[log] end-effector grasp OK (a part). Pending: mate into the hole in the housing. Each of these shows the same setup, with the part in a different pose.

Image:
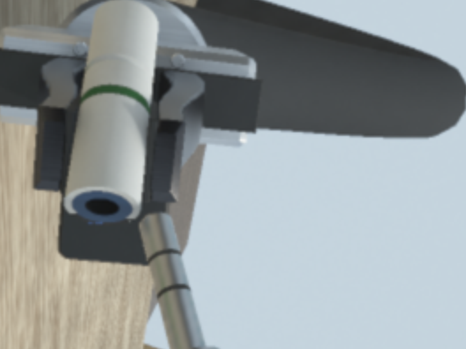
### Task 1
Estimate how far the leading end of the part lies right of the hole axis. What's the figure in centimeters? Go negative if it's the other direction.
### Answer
1.0
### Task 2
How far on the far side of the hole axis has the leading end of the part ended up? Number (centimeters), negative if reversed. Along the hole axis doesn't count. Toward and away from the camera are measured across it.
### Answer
0.1
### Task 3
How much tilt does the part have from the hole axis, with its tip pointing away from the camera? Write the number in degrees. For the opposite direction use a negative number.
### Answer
4
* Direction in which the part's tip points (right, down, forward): [-0.27, -0.81, 0.53]
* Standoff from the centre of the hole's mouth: 0.1 cm

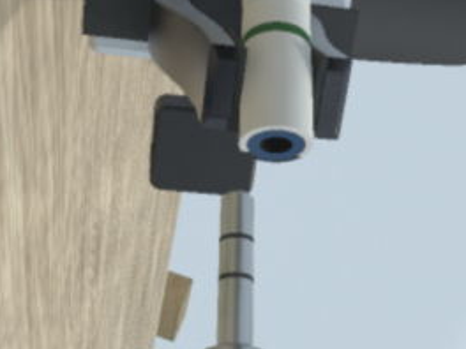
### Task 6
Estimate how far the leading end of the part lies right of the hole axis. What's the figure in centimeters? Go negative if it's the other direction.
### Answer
-0.7
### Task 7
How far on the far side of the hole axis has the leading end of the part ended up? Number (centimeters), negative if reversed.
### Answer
-0.1
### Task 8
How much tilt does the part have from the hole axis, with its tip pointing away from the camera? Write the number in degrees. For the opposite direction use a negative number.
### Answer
0
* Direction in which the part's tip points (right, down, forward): [0.02, -0.90, 0.44]
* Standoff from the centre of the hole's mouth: 1.1 cm

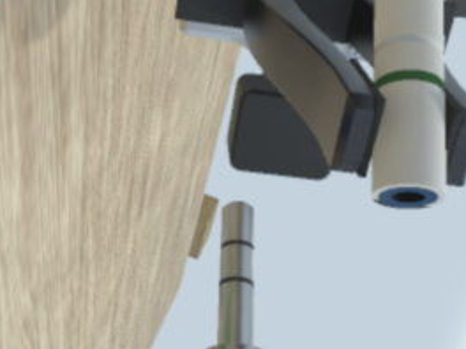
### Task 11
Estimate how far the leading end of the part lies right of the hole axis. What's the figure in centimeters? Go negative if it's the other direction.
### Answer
-3.3
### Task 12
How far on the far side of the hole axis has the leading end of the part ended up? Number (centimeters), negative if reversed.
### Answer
-0.4
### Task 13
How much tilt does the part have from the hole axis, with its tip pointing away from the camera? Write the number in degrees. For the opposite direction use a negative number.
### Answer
12
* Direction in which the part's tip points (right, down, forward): [0.02, -0.85, 0.52]
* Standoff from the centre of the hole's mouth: 0.5 cm

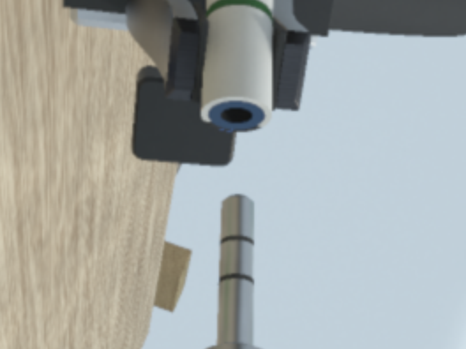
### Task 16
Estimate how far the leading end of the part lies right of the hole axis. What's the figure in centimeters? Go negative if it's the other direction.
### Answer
0.1
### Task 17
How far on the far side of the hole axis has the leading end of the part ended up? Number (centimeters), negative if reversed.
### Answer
-0.2
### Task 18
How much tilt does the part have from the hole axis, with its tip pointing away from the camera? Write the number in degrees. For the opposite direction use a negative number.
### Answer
4
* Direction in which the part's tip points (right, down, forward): [0.02, -0.88, 0.48]
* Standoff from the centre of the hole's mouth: 2.0 cm
